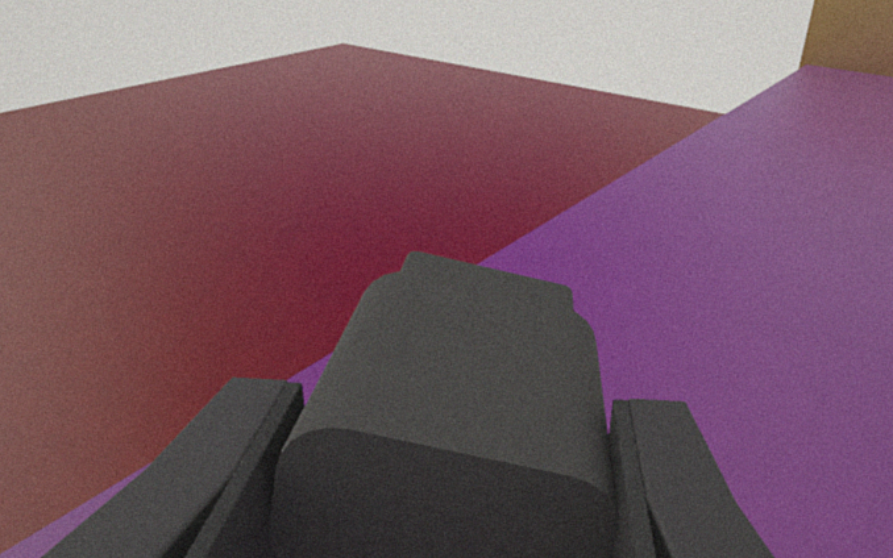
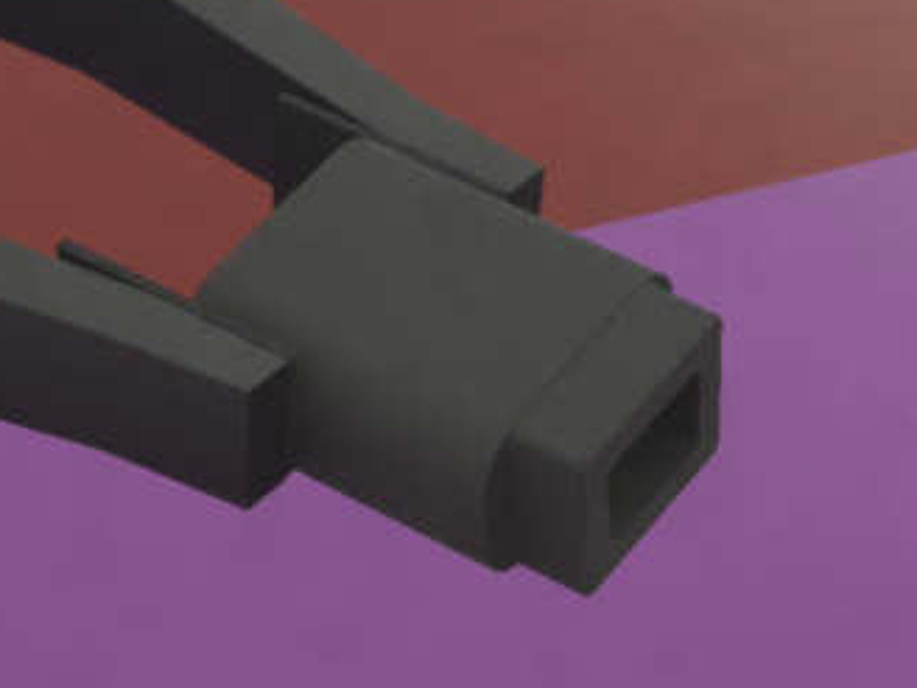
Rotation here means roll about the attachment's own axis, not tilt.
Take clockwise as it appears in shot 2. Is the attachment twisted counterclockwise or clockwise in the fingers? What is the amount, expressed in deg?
Counterclockwise, 11 degrees
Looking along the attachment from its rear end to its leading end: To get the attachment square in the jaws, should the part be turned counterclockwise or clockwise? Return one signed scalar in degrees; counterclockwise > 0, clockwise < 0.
11
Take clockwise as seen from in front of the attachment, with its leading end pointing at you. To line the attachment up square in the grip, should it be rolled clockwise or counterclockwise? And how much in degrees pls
Clockwise, 11 degrees
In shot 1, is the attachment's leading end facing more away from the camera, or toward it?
Away
